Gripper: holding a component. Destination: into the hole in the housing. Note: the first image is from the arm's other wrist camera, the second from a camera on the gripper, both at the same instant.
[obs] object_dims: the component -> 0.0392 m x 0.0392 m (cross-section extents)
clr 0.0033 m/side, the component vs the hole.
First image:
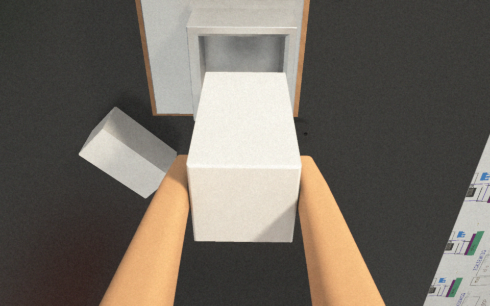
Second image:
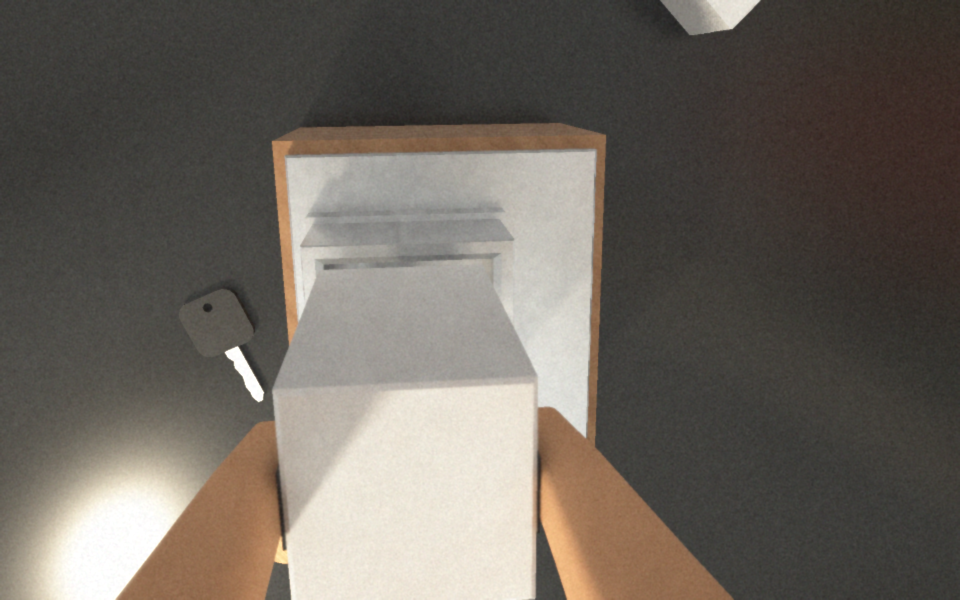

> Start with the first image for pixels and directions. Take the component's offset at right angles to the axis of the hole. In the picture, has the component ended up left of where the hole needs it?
No
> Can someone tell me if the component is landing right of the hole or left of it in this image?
It's landing right of it.
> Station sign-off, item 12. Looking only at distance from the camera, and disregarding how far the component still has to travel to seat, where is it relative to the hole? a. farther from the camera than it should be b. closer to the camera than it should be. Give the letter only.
a
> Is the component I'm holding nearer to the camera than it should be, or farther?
It's farther than it should be.
